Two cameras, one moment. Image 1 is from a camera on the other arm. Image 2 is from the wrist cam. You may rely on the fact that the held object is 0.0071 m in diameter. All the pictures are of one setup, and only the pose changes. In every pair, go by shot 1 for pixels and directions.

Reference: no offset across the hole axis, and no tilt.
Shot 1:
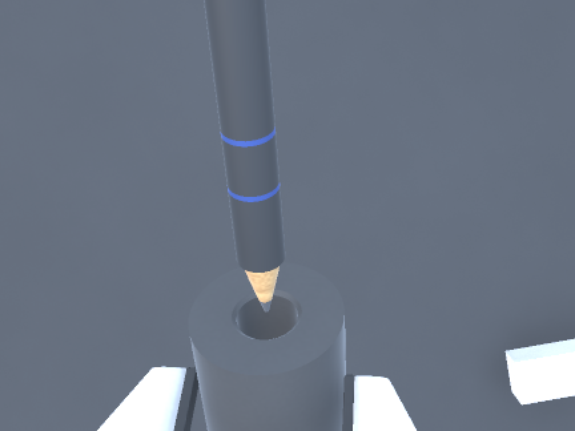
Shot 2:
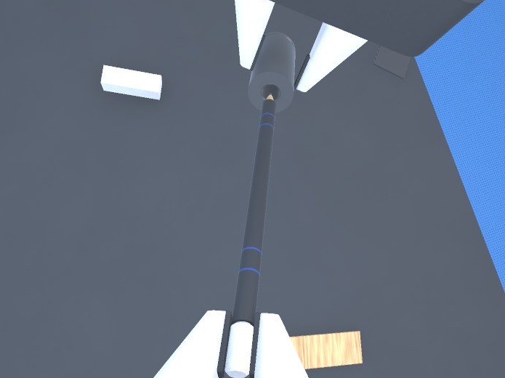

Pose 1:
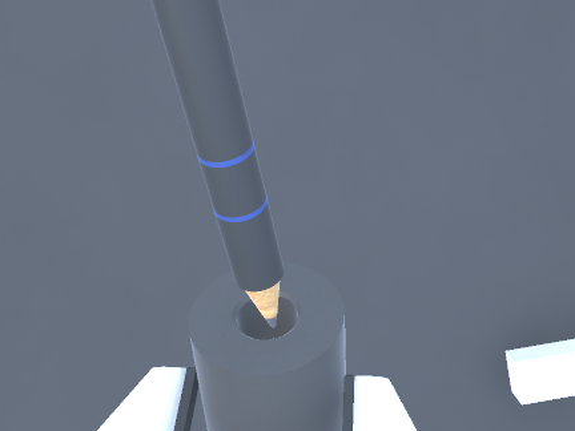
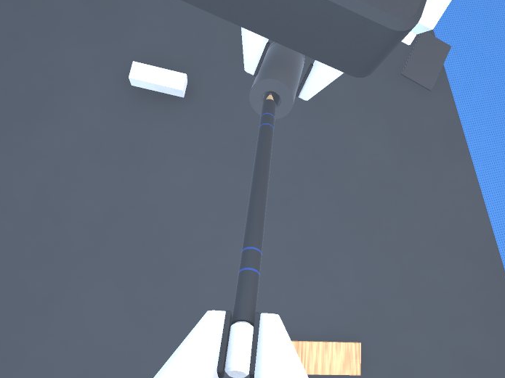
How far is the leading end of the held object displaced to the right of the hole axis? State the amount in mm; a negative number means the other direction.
0.8

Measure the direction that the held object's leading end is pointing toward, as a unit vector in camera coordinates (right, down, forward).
[0.13, 0.80, 0.59]

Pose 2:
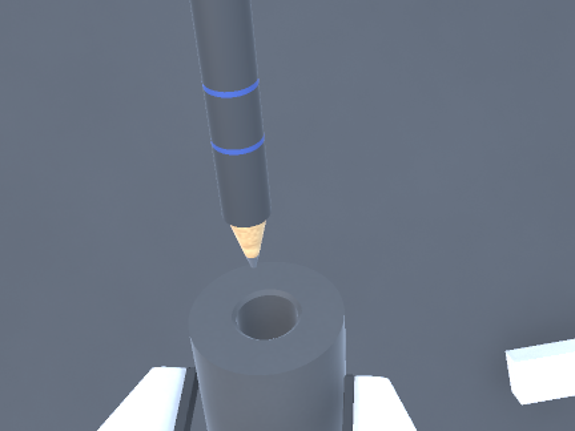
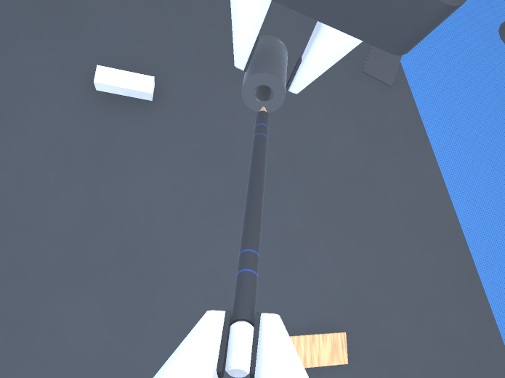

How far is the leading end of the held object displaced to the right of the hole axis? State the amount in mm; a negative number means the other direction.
-1.2

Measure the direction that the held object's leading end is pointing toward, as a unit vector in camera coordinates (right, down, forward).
[0.02, 0.80, 0.60]

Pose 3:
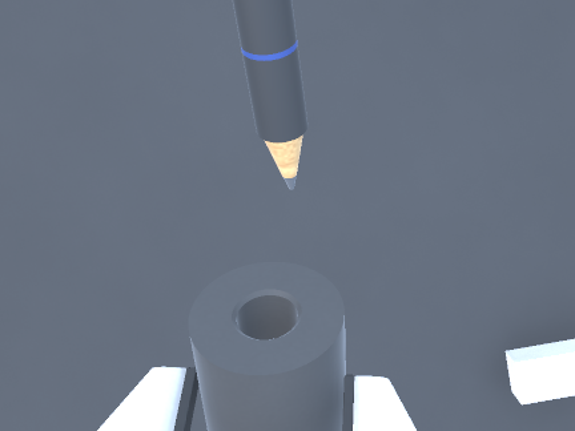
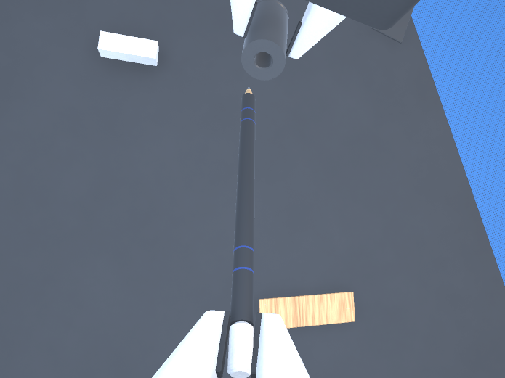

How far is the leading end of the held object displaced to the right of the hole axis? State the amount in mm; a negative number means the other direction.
5.2

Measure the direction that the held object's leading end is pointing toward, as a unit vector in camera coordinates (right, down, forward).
[0.07, 0.78, 0.62]

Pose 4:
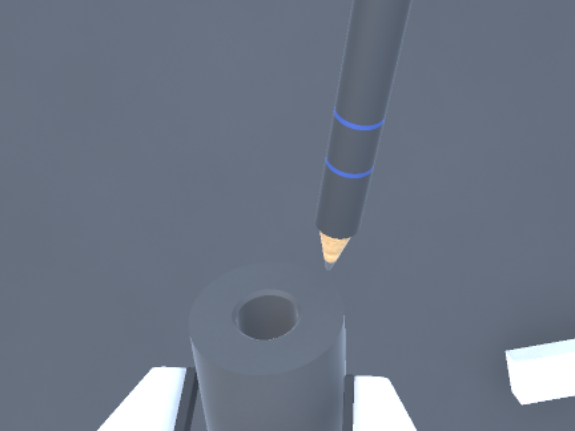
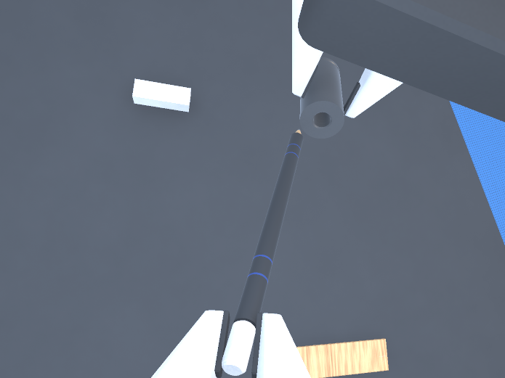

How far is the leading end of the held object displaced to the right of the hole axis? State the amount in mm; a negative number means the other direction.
10.2

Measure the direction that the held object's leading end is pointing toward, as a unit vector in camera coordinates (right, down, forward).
[-0.15, 0.75, 0.65]
